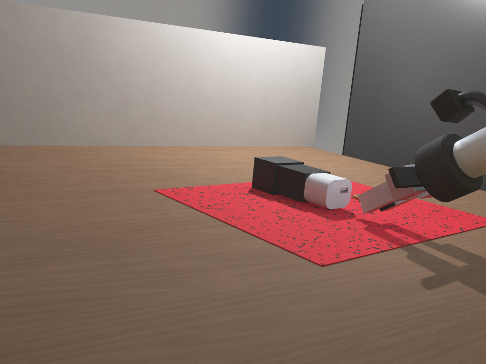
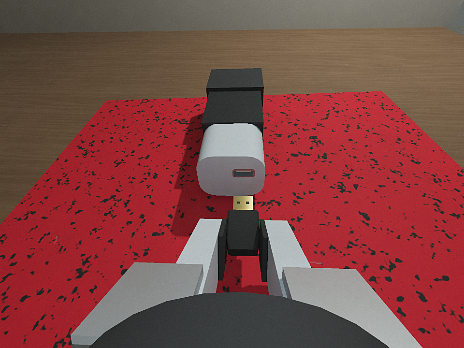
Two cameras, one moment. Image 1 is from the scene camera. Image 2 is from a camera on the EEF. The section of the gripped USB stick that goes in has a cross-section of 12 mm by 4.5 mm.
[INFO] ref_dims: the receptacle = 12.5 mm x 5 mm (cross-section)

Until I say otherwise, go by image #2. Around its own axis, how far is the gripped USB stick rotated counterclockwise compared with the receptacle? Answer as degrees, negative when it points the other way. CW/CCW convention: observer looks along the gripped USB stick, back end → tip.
-1
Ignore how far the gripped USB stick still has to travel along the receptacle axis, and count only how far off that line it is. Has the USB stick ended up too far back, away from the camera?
Yes
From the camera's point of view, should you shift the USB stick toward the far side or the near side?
The near side
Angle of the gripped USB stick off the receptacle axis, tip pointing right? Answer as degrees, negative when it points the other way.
0
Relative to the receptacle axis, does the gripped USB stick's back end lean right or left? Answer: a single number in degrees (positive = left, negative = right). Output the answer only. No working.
0
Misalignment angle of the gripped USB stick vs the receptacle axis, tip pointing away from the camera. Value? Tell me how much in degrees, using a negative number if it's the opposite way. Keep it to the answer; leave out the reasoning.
1
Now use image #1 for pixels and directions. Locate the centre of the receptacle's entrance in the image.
(344, 190)
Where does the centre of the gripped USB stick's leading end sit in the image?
(355, 196)
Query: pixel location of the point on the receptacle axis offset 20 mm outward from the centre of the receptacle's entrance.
(356, 194)
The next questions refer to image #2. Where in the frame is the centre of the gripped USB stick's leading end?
(243, 197)
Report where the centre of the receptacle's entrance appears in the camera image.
(243, 173)
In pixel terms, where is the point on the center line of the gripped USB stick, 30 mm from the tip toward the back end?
(242, 241)
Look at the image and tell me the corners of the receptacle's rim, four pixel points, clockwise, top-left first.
(234, 170), (253, 170), (252, 175), (234, 175)
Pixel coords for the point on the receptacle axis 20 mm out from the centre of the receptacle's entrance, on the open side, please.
(243, 196)
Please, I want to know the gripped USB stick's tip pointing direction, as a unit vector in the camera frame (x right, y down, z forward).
[0.04, -0.68, 0.73]
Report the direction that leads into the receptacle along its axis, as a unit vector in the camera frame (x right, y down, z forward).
[0.04, -0.69, 0.72]
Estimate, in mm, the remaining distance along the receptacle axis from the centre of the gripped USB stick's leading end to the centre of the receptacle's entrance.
19 mm
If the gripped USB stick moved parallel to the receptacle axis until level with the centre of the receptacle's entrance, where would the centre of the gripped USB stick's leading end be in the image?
(243, 176)
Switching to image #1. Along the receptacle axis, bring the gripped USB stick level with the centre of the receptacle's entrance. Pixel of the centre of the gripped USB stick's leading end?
(343, 192)
